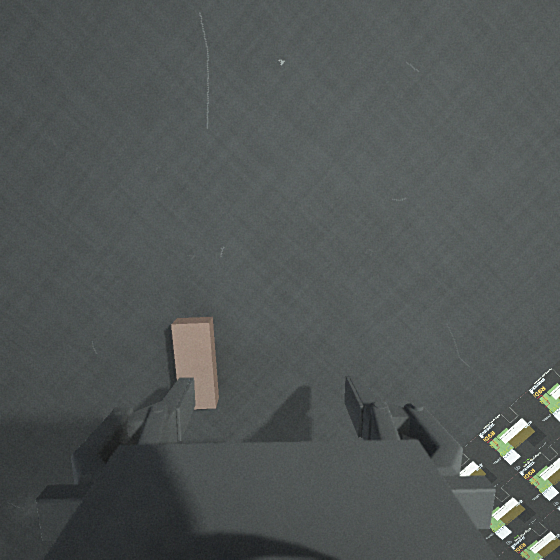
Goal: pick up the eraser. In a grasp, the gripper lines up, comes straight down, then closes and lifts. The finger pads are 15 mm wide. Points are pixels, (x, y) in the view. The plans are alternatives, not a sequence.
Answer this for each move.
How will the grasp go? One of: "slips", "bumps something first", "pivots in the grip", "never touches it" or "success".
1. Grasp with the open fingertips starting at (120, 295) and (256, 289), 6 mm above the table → never touches it
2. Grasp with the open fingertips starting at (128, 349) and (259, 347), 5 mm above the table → success
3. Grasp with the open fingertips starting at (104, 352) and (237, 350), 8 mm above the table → success
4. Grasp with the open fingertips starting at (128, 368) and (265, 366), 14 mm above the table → never touches it
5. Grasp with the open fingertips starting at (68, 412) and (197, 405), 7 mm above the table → bumps something first
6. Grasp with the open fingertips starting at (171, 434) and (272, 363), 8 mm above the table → slips
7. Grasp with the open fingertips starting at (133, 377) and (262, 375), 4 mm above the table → success
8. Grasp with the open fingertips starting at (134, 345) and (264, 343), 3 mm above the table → success
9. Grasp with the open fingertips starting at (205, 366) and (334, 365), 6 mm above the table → bumps something first
